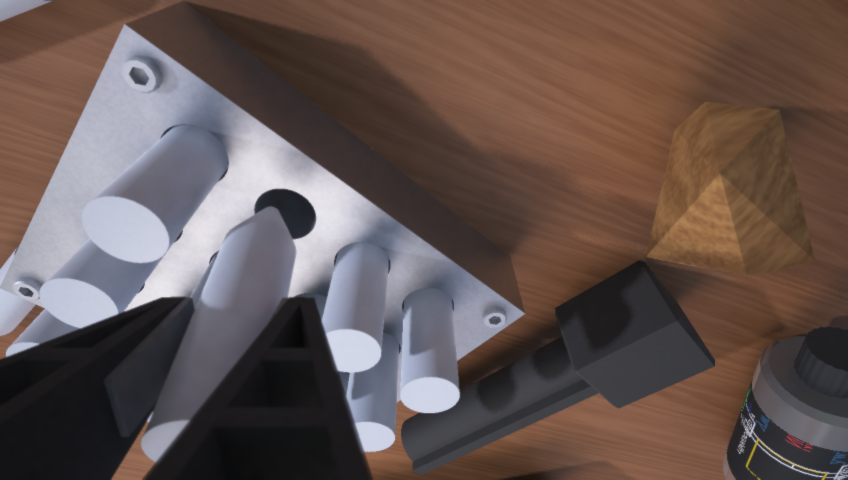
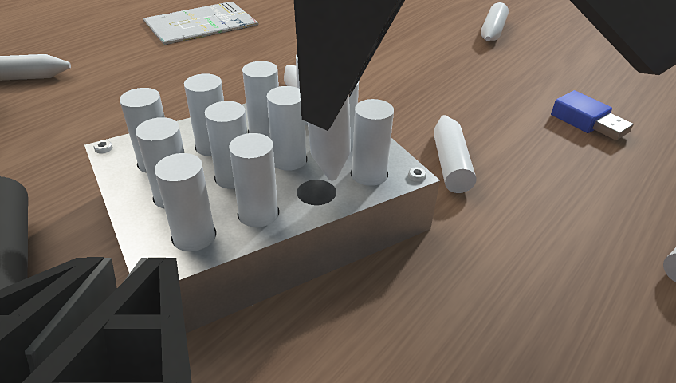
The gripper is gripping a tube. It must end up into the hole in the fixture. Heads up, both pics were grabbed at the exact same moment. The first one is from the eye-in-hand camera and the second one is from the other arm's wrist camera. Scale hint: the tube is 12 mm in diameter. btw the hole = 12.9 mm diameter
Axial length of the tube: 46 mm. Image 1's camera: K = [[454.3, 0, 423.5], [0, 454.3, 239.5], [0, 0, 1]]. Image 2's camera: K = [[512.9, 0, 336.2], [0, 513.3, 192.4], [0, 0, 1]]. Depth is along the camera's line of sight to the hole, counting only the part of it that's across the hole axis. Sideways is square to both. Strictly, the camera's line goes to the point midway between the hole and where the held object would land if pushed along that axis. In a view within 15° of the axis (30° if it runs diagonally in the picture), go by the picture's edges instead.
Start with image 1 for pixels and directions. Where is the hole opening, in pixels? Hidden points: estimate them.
(285, 215)
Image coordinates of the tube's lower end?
(271, 213)
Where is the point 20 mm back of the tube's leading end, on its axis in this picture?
(249, 287)
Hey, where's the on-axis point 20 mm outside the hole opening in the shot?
(258, 277)
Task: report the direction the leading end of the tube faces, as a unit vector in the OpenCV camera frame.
[-0.09, -0.62, 0.78]
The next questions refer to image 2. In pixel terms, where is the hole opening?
(316, 192)
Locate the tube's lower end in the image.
(332, 177)
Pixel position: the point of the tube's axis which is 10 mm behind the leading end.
(330, 152)
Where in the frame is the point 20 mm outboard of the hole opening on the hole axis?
(316, 140)
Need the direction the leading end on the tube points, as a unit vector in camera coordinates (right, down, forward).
[0.05, 0.72, 0.69]
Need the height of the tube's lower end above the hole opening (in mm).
8
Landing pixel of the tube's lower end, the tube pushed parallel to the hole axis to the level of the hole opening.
(332, 195)
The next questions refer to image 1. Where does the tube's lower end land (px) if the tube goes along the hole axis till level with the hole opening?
(281, 192)
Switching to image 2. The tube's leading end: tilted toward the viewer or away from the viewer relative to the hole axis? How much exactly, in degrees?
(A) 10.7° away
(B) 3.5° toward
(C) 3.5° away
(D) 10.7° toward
C
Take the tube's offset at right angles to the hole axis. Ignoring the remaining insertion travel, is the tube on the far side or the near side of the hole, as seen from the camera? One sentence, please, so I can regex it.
It is on the near side.
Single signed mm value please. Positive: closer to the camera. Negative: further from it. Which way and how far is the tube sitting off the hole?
2
